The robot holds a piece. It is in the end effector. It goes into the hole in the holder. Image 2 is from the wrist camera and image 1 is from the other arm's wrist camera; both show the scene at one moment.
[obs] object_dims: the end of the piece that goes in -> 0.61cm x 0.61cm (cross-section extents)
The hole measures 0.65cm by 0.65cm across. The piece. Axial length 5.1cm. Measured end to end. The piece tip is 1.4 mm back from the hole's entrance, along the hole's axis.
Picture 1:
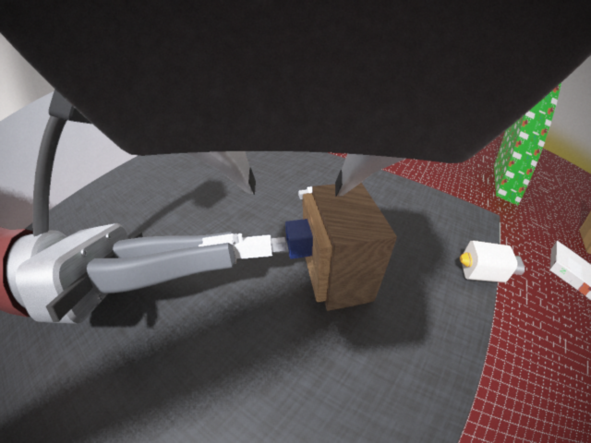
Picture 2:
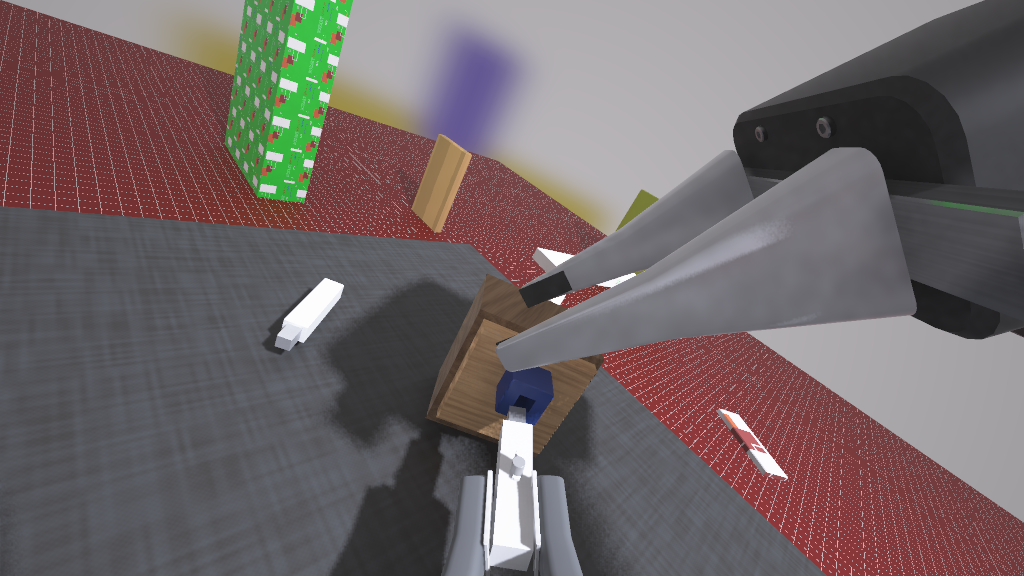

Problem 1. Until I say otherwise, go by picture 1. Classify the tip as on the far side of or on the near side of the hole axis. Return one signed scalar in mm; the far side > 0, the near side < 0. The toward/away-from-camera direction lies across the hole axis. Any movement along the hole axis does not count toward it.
3.7

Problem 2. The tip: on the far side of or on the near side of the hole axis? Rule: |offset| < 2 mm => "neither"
Far side

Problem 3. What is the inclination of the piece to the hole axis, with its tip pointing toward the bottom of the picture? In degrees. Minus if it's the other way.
2

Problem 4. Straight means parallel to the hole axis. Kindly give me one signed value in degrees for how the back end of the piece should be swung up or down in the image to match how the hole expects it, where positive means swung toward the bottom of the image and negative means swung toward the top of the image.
+2°

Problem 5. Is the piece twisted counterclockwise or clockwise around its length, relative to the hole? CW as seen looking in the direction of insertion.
Counterclockwise

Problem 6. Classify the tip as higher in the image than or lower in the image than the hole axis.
Lower

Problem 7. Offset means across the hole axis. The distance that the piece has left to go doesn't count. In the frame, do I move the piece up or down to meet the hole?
up
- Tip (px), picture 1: (285, 243)
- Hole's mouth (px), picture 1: (287, 240)
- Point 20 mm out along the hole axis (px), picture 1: (254, 244)
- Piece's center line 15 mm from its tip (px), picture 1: (261, 246)
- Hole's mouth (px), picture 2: (524, 403)
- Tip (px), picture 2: (516, 413)
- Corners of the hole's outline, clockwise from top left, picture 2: (520, 394), (535, 400), (528, 412), (512, 406)
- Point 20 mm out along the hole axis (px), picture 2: (524, 447)
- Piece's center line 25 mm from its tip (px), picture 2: (513, 469)
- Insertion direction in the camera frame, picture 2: [0.02, -0.43, 0.90]
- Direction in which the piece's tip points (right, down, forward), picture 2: [0.04, -0.41, 0.91]
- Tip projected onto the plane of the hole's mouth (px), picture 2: (516, 410)
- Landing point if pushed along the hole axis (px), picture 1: (287, 243)
